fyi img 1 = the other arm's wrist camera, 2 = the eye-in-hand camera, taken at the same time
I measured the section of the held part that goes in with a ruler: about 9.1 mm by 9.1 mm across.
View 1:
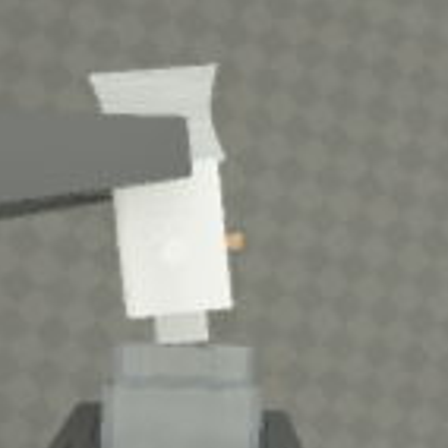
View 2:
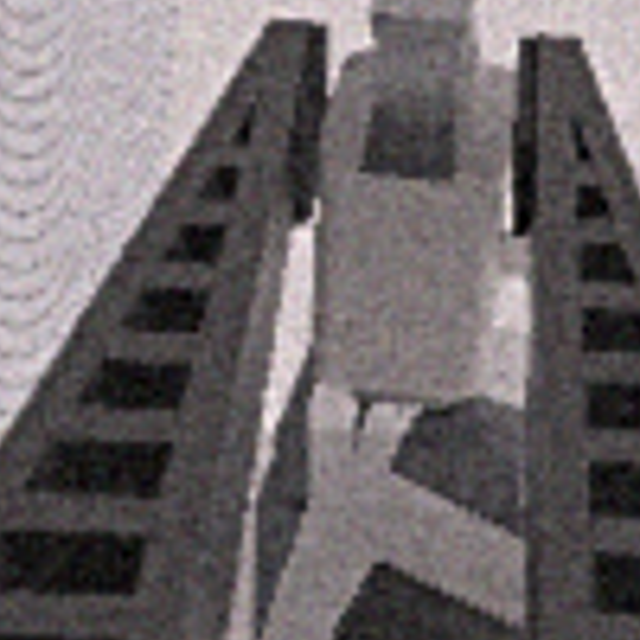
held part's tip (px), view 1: (182, 340)
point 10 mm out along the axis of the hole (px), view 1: (186, 290)
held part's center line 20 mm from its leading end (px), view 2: (414, 205)
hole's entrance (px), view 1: (184, 346)
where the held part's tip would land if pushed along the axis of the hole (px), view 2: (402, 383)
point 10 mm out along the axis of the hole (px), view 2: (420, 290)
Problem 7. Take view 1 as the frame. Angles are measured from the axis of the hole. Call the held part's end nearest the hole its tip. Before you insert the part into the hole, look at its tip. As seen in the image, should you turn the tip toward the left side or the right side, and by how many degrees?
The left side, 8 degrees
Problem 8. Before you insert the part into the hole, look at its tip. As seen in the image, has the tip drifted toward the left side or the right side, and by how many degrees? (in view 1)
The right side, 8 degrees
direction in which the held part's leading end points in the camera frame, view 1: [0.10, 0.98, 0.15]
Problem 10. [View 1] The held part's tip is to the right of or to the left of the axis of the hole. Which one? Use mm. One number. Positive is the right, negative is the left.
-0.5
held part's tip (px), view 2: (402, 374)
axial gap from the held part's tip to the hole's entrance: 0.9 mm
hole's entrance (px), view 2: (417, 381)
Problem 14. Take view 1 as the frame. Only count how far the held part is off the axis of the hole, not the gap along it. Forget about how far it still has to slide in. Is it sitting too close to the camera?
No
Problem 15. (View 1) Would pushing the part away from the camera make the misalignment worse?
Yes
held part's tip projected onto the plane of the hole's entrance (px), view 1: (181, 345)
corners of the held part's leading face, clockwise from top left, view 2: (364, 341), (452, 351), (442, 409), (351, 399)
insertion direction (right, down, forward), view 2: [-0.06, 0.93, 0.36]
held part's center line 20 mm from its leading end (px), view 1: (169, 228)
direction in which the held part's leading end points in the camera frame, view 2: [-0.10, 0.86, 0.50]
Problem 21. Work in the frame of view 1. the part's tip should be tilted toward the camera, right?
yes
